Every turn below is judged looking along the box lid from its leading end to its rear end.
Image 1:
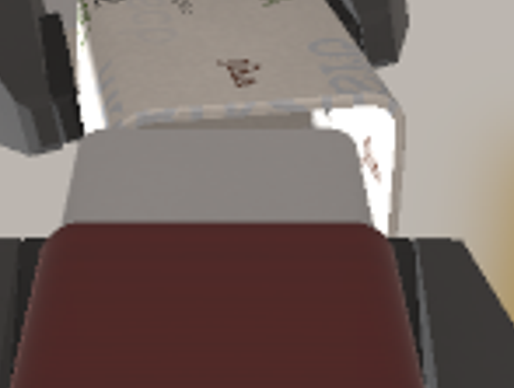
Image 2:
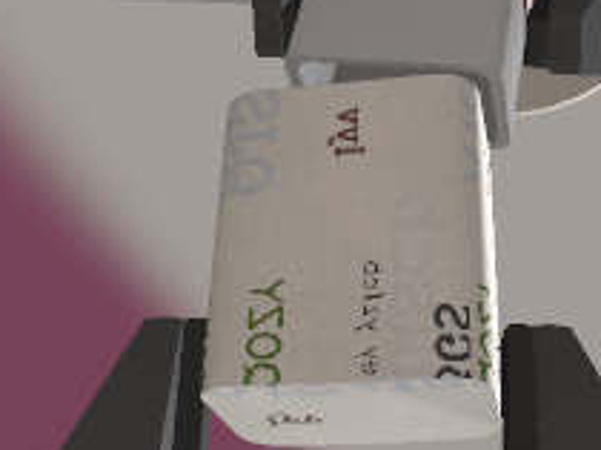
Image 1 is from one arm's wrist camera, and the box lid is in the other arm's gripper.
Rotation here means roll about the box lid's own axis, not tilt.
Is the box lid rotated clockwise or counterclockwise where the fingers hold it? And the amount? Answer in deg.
clockwise, 11°

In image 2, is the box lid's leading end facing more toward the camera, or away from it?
away

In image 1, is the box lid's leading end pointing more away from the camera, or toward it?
toward
